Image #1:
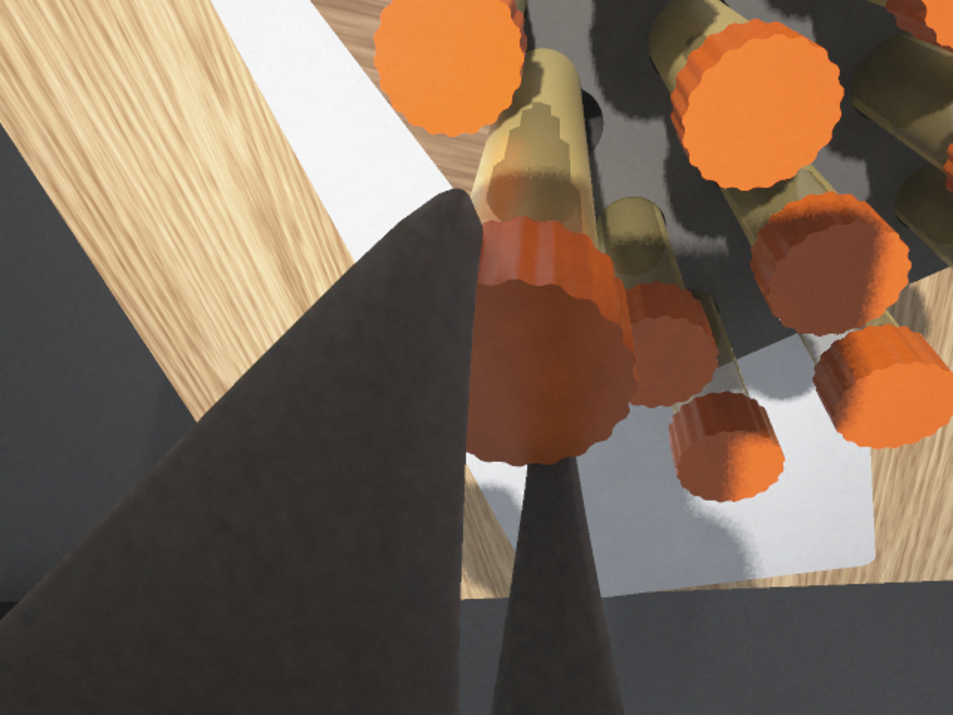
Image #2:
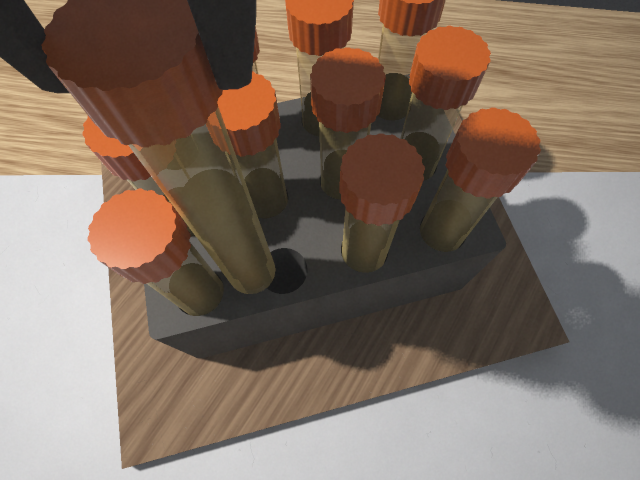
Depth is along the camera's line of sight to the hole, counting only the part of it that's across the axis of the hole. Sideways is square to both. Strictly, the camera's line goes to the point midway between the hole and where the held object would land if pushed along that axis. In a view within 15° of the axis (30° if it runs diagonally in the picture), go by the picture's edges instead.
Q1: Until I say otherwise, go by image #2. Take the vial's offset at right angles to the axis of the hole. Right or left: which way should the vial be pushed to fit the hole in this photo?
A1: It should be pushed to the right.
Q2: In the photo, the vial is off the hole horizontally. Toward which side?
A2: The left side
